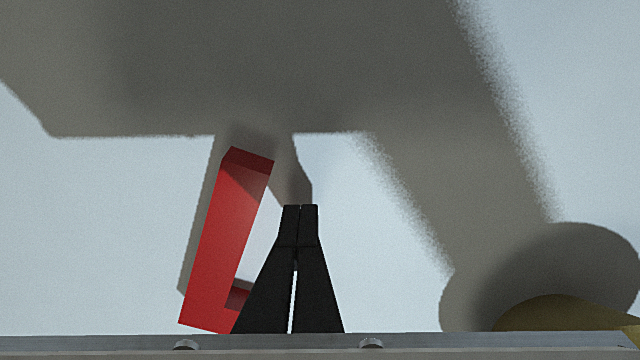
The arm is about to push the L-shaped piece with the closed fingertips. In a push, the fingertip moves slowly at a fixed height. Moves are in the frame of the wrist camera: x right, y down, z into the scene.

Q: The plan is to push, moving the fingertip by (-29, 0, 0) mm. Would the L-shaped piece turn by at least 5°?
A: Yes

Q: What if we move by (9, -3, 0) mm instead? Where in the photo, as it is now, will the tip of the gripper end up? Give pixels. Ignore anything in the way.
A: (326, 206)

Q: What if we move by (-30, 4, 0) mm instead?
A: (221, 227)
